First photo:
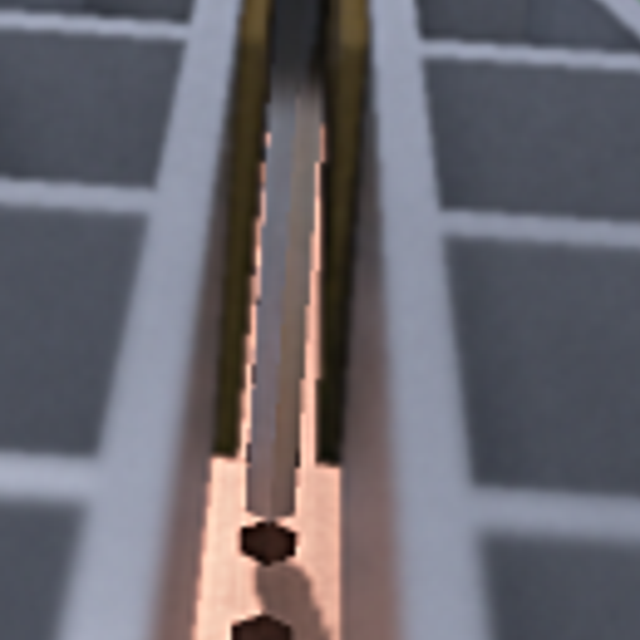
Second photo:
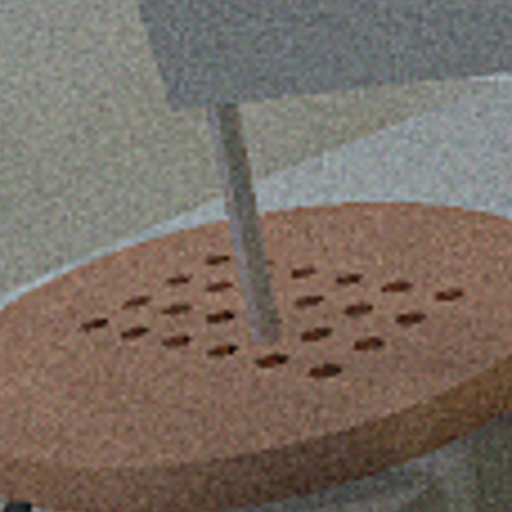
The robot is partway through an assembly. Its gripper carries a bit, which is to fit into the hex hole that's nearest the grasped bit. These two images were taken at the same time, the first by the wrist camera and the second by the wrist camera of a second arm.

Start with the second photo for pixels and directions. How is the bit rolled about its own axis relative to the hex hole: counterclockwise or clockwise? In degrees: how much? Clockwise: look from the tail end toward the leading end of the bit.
0°
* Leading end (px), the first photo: (270, 506)
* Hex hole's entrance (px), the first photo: (267, 542)
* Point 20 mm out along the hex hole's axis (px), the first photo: (286, 257)
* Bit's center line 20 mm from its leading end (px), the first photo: (288, 218)
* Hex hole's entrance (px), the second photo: (272, 360)
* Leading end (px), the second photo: (267, 339)
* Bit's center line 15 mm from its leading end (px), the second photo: (241, 209)
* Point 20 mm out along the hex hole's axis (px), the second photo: (237, 187)
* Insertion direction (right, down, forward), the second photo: [0.12, 0.86, 0.50]
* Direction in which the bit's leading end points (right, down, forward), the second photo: [0.12, 0.86, 0.50]
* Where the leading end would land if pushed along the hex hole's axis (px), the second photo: (271, 360)
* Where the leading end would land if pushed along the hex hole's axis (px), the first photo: (267, 542)
